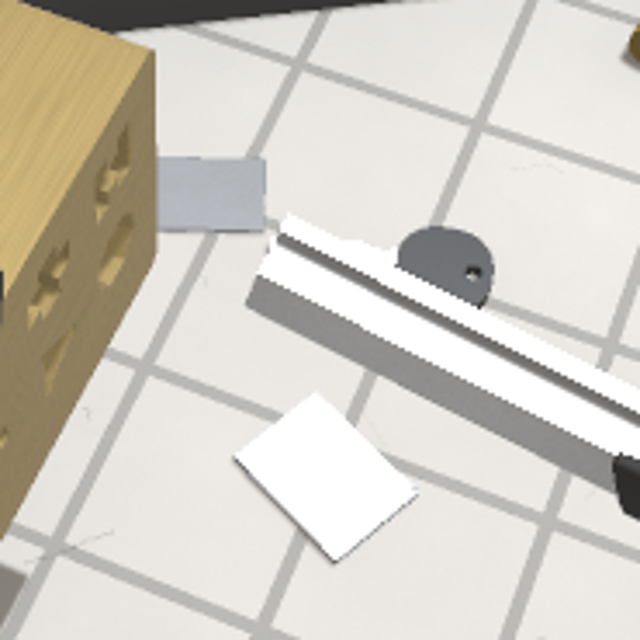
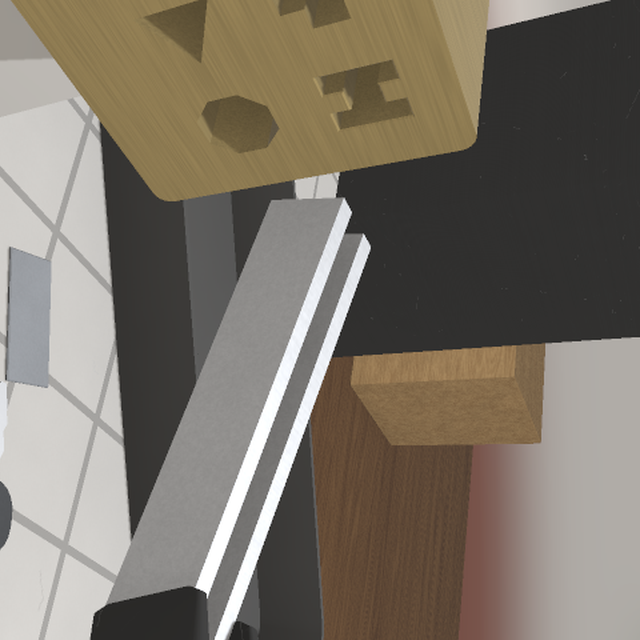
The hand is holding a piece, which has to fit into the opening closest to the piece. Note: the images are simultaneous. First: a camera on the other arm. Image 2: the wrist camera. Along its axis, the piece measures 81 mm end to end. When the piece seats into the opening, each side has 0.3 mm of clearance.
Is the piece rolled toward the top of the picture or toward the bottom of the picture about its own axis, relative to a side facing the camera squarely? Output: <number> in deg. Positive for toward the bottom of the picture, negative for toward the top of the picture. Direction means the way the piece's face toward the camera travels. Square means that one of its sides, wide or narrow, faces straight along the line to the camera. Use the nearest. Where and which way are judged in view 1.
-29.1
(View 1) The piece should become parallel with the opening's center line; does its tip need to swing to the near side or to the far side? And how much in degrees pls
8.6 degrees to the far side
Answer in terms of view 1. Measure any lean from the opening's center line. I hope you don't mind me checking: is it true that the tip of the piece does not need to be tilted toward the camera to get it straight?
Yes
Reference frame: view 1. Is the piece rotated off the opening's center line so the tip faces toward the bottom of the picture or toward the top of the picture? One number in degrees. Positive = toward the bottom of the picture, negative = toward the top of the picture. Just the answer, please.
-6.0
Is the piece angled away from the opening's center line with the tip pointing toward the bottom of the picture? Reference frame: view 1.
no
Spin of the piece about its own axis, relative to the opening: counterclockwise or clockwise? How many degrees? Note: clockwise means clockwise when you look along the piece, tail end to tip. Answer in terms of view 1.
1.8 degrees counterclockwise
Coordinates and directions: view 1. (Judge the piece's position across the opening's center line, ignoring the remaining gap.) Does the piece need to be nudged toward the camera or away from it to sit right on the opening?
Away from it
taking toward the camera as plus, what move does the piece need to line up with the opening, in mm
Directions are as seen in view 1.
-0.6 mm
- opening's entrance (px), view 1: [113, 172]
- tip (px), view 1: [265, 260]
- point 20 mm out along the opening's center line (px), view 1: [234, 218]
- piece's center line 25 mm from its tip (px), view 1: [418, 337]
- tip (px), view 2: [321, 223]
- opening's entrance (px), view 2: [364, 97]
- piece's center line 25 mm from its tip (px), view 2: [262, 375]
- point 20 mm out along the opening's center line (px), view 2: [347, 200]
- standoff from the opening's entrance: 0.0269 m
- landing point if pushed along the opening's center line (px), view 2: [345, 82]
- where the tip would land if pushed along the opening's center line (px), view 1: [102, 198]
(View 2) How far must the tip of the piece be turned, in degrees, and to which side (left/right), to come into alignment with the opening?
9.7 degrees, left
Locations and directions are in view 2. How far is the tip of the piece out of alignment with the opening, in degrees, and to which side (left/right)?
9.7 degrees, right
